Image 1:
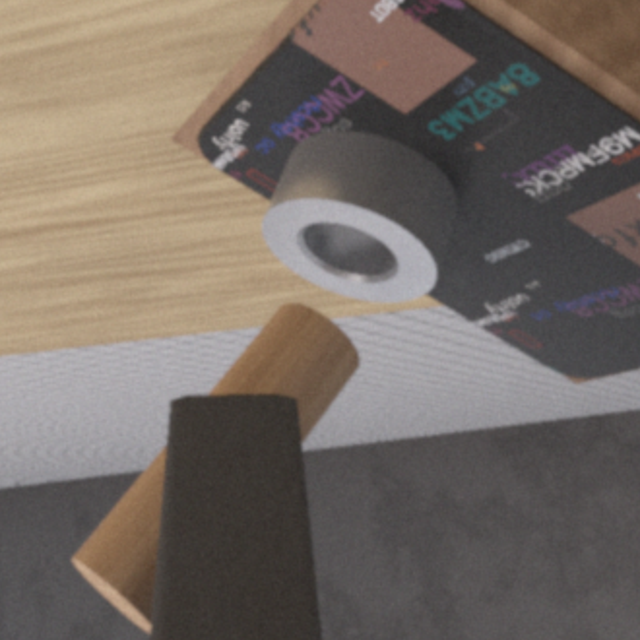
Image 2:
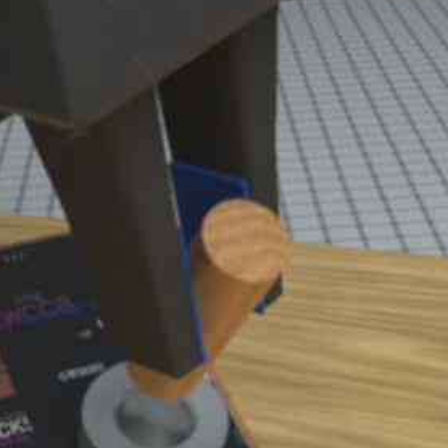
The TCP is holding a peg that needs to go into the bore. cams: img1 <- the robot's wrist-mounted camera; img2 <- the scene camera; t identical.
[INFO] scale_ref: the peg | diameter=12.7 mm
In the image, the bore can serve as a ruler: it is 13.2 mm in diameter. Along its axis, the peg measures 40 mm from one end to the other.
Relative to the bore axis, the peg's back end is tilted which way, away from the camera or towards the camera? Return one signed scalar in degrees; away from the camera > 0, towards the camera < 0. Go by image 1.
-2
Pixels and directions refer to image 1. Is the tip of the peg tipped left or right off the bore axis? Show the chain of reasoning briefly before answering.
Tip at (318, 337)
30 mm back along its center line: (171, 525)
If it were straight, that would be at (237, 567)
The difference has a component of 75.7 px left
At about 8.83 px/mm, that's 75.7 / 8.83 = 8.6 mm
Its back end leans asin(8.6 / 30) = 17° that way, so its tip points right
Answer: right
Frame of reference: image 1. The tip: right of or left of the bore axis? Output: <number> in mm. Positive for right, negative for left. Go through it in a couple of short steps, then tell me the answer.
Tip at (318, 337), bore at (346, 253)
Gap along the axis ≈ 13.2 mm
Pushed straight in, it lands at (348, 254)
Its miss has a component of 1.4 px right
Scale that way ≈ 7.36 px/mm
Offset = 1.4 / 7.36 = 0.2 mm
Answer: 0.2
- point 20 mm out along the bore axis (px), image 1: (300, 384)
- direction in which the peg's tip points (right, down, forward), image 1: [0.61, -0.64, 0.47]
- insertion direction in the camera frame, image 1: [0.36, -0.79, 0.50]
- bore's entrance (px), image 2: (155, 415)
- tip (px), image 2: (163, 364)
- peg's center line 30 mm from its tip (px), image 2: (223, 275)
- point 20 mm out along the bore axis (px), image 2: (169, 337)
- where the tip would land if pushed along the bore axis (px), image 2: (154, 414)
